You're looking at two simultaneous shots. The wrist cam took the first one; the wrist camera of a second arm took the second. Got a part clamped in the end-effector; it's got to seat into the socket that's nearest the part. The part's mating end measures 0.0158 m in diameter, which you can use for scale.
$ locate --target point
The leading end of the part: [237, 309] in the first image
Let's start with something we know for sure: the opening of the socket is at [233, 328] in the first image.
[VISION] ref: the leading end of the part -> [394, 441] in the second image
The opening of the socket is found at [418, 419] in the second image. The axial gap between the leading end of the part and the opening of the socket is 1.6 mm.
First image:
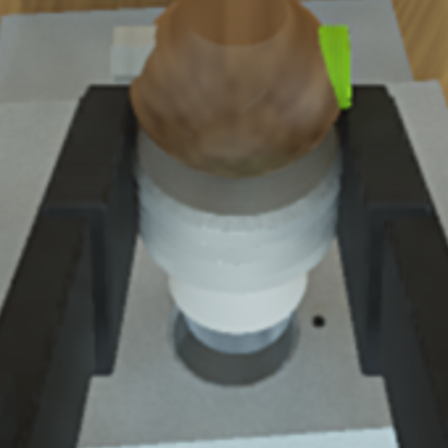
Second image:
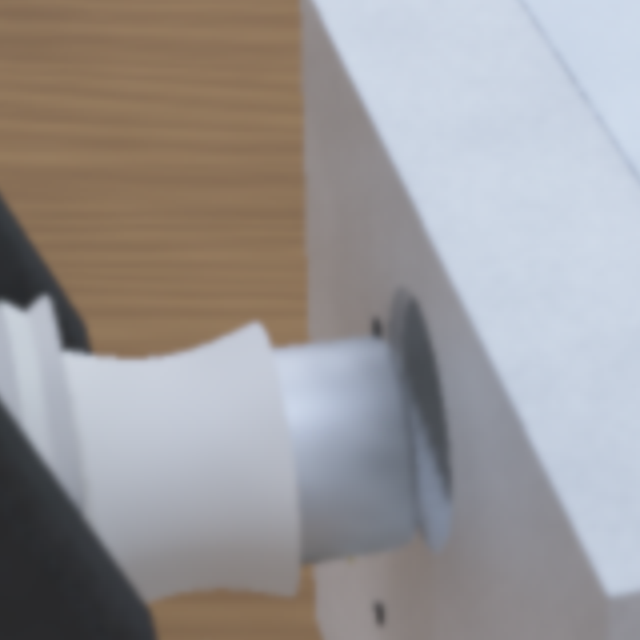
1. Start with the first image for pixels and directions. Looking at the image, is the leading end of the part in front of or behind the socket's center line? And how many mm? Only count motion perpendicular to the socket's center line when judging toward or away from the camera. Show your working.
The first image: tip at [237, 309], socket at [233, 328]
The second image: tip at [394, 441], socket at [418, 419]
Let g be the gap along the axis, d the offset away from the first image's camera, and s the offset to the right in the first image
s ≈ 0.6 mm
In the first image it looks 2.7 mm out along the axis: 0.56 g + 0.83 d = 2.7
In the second image it looks 1.9 mm out along the axis: 0.98 g + 0.12 d + 0.15 s = 1.9
Solving: g = 1.6 mm, d = 2.2 mm
So: behind, 2.2 mm
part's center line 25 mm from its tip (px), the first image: [237, 198]
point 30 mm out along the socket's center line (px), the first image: [232, 194]
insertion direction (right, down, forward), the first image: [0.00, 0.77, 0.64]
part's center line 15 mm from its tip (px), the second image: [186, 472]
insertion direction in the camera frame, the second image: [0.93, -0.11, 0.35]
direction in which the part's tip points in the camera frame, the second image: [0.93, -0.11, 0.35]
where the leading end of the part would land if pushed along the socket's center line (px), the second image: [415, 437]
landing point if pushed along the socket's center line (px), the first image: [237, 315]
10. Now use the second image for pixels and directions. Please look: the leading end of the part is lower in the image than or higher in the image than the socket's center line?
lower
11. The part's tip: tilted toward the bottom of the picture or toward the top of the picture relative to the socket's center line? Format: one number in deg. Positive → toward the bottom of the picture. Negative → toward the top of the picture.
0
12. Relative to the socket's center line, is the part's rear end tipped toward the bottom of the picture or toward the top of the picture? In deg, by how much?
0°
